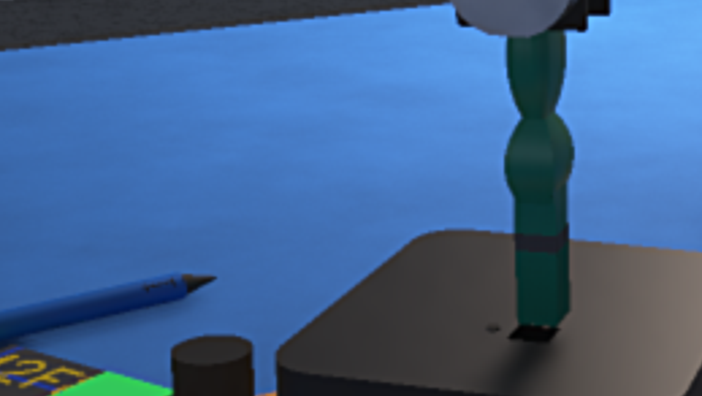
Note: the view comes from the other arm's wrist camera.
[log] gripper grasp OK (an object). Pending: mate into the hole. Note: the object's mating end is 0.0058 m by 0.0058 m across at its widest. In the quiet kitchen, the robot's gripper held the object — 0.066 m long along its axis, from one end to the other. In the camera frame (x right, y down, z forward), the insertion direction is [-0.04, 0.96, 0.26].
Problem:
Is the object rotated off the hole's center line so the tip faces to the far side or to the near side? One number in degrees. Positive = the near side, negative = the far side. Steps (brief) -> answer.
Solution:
Tip at (544, 317)
30 mm back along its center line: (538, 105)
If it were straight, that would be at (545, 105)
The difference has a component of 0.0 px to the near side
At about 1.82 px/mm, that's 0.0 / 1.82 = 0.0 mm
Its rear end leans asin(0.0 / 30) = 0° that way
Answer: 0

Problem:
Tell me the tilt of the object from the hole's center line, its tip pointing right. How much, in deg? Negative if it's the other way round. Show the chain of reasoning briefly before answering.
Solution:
Tip at (544, 317)
30 mm back along its center line: (538, 105)
If it were straight, that would be at (545, 105)
The difference has a component of 7.1 px left
At about 7.62 px/mm, that's 7.1 / 7.62 = 0.9 mm
Its rear end leans asin(0.9 / 30) = 2° that way, so its tip points right
Answer: +2

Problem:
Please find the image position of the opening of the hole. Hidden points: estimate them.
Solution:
(533, 333)

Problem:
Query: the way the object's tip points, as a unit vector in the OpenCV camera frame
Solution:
[-0.01, 0.96, 0.27]

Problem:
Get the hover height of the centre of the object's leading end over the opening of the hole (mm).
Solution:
2.3 mm

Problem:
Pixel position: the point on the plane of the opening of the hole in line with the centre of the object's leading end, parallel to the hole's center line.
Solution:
(544, 333)
